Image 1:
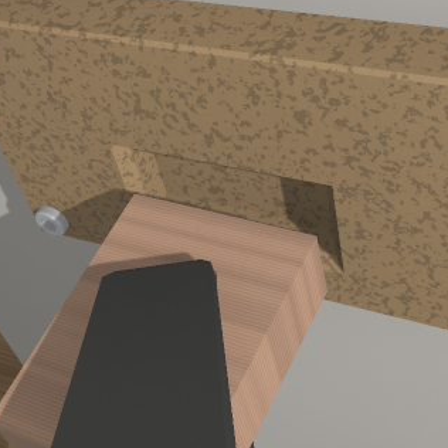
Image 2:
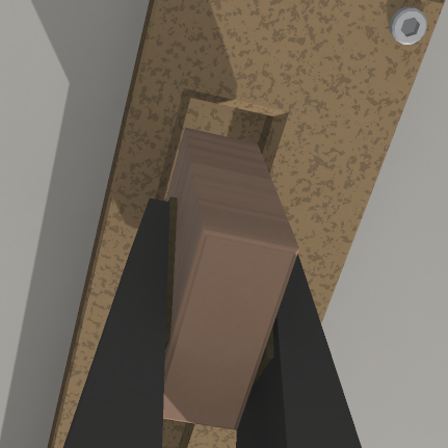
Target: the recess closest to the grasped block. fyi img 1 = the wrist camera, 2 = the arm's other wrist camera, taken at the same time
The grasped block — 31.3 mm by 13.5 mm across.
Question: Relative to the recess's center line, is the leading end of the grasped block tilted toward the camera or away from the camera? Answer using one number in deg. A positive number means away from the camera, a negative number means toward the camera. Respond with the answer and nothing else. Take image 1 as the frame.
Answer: -2.5

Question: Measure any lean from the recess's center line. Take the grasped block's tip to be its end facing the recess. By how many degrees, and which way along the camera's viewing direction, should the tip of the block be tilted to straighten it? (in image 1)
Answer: 2.5° away from the camera

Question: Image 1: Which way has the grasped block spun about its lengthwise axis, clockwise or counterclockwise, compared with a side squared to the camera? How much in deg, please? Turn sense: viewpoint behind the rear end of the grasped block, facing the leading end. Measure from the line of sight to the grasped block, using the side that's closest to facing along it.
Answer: counterclockwise, 28.9 degrees
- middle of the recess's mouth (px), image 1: (226, 209)
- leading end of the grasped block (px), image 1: (232, 238)
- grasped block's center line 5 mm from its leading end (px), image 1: (218, 262)
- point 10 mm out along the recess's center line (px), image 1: (199, 255)
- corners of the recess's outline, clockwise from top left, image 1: (122, 154), (320, 193), (331, 264), (148, 222)
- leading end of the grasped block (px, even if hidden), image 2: (199, 211)
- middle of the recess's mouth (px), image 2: (210, 193)
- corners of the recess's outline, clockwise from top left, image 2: (191, 101), (275, 120), (226, 276), (149, 262)
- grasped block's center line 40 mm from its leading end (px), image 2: (218, 323)
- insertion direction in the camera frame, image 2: [-0.11, -0.47, 0.88]
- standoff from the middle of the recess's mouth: 3.9 mm
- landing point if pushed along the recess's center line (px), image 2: (197, 202)
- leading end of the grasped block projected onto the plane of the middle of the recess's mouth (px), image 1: (242, 220)

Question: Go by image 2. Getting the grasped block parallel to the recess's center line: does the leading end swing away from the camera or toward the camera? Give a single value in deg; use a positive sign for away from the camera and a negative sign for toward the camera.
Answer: -2.1

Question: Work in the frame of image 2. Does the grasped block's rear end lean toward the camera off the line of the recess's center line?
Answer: yes
